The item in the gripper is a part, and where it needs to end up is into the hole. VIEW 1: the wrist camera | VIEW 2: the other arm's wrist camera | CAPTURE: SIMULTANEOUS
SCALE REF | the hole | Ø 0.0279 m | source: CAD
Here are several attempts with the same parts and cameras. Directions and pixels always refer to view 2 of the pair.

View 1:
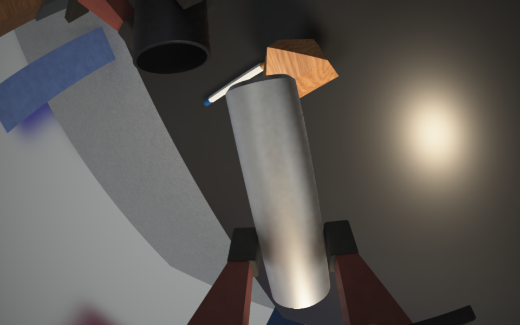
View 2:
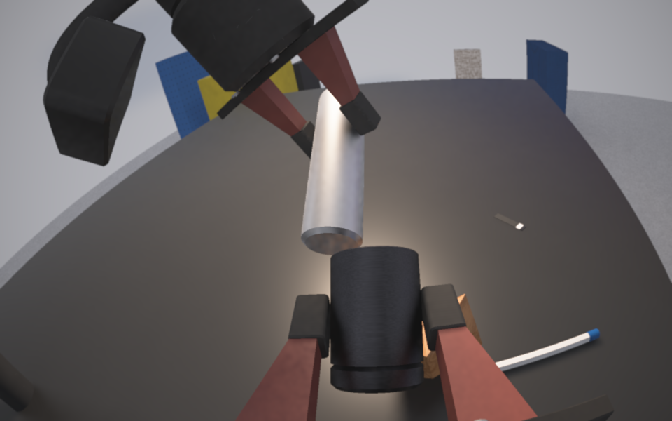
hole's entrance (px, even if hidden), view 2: [374, 257]

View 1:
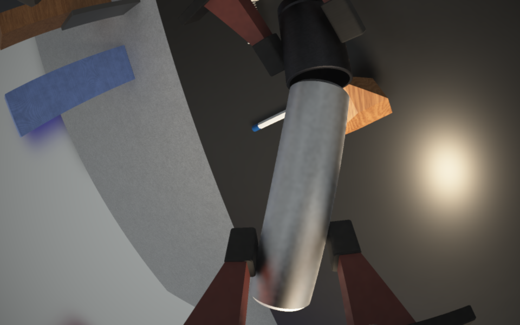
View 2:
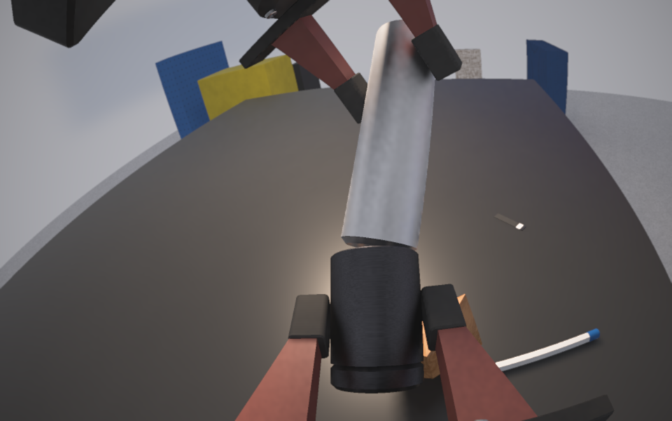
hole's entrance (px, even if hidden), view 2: [374, 257]

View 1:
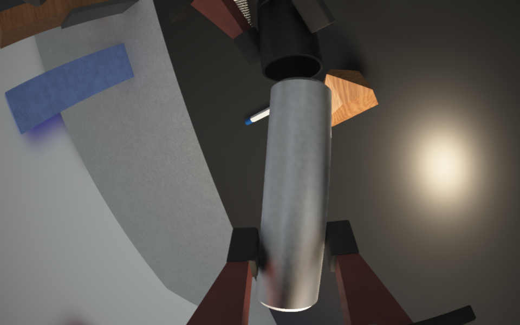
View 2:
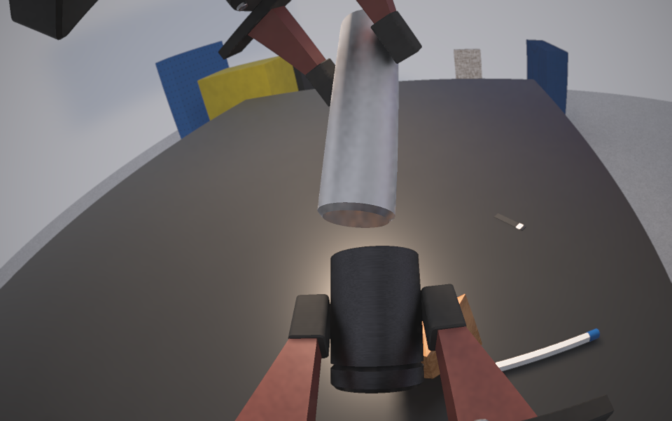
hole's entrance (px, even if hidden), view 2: [374, 257]

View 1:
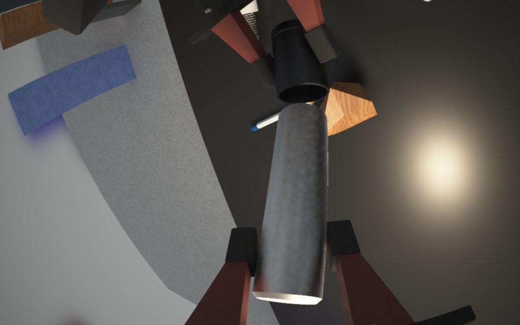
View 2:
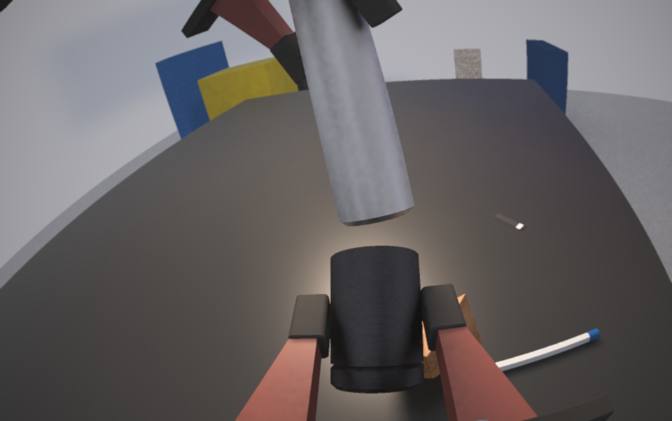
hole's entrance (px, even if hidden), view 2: [374, 257]

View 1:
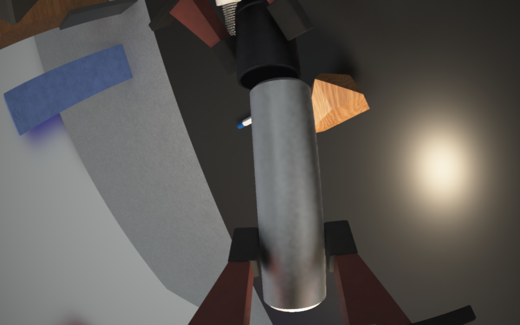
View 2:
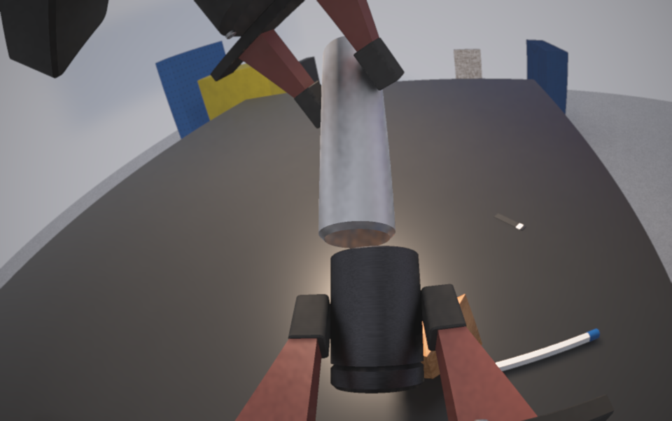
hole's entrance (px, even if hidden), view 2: [374, 257]
